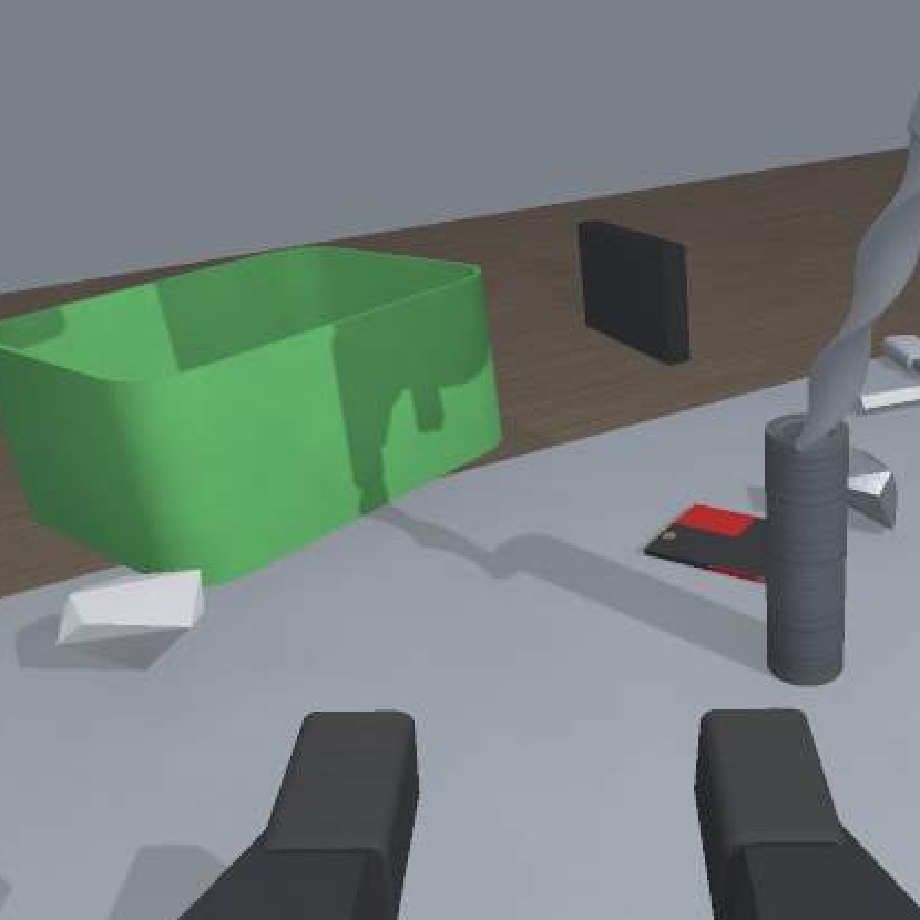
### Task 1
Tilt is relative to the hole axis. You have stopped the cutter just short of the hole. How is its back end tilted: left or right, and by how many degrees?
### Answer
Right, 18°

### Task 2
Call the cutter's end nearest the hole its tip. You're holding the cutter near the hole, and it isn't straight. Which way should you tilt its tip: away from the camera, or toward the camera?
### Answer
toward

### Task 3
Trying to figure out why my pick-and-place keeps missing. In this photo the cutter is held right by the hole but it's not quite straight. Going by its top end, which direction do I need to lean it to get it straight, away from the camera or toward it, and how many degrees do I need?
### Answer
Away from the camera, 10°

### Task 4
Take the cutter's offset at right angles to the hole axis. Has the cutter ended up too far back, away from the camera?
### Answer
No

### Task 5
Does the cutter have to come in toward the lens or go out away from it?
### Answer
out
